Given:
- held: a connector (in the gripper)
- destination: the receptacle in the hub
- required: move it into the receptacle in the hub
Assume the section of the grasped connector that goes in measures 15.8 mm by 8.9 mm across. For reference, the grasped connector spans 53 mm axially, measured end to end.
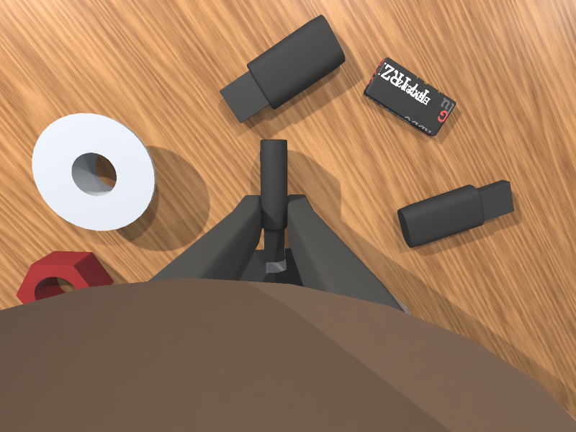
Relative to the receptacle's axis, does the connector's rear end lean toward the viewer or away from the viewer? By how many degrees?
1° away
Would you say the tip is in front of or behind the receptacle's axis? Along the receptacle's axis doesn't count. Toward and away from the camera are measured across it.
behind
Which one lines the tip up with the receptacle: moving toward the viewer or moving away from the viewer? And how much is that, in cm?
0.47 cm toward
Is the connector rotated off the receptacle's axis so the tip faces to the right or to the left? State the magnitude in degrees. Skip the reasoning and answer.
2° left
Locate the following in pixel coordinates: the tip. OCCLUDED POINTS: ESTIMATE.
[275, 256]
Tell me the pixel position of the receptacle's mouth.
[276, 264]
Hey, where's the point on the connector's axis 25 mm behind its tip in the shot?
[274, 203]
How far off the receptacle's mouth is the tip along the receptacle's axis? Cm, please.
0.23 cm
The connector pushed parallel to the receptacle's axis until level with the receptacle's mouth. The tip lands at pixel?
[275, 260]
